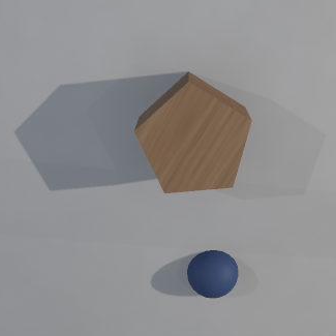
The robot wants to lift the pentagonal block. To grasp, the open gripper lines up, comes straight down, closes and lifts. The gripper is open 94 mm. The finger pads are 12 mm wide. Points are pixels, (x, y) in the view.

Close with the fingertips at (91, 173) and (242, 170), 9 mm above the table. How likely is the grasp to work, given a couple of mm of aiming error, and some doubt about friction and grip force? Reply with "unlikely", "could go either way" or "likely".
could go either way
